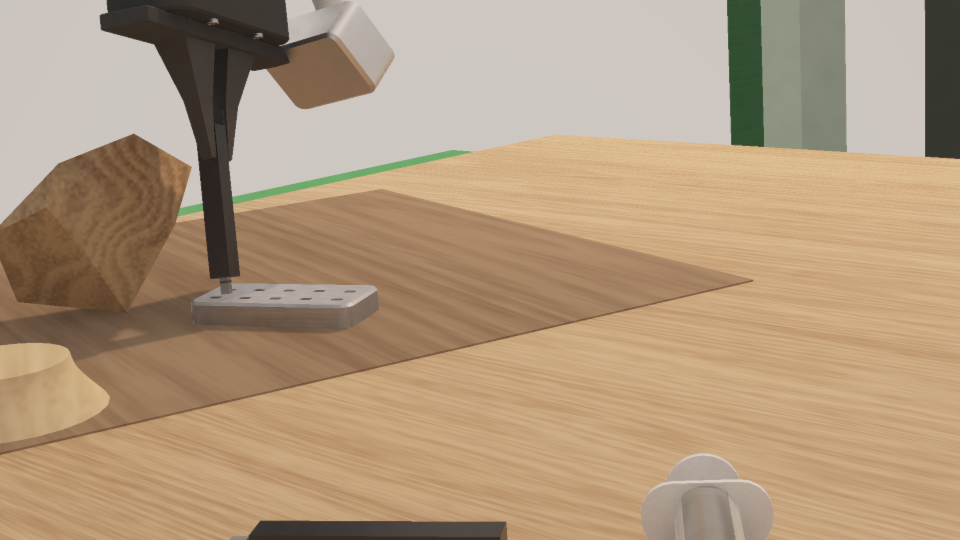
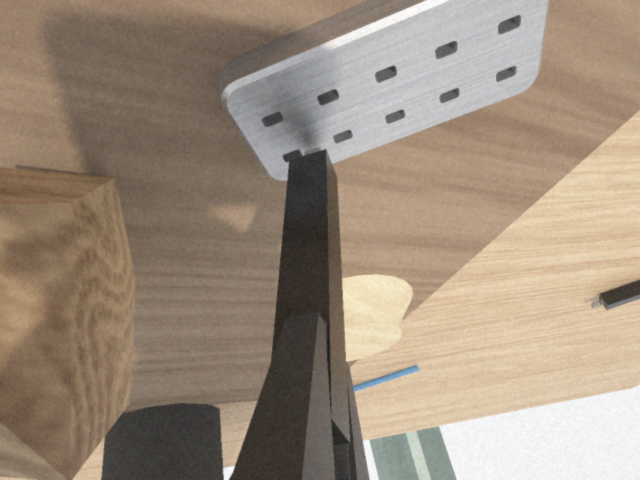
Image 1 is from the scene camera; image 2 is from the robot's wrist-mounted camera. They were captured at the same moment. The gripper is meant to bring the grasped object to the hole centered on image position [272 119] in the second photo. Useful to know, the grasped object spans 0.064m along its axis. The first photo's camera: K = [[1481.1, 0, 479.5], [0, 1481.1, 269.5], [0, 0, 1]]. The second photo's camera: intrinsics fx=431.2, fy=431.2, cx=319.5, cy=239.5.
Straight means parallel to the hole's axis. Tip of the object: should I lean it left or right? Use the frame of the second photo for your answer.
Left.
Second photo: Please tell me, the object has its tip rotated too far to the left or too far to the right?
Too far to the right.
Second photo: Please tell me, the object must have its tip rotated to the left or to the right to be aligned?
To the left.
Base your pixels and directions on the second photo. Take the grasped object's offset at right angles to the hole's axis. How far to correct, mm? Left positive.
7 mm
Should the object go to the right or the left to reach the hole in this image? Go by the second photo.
The left
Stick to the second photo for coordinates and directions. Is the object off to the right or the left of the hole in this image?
The right
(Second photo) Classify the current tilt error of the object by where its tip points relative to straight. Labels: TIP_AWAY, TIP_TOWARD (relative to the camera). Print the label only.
TIP_AWAY
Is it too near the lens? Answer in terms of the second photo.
No
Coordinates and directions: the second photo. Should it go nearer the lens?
Yes
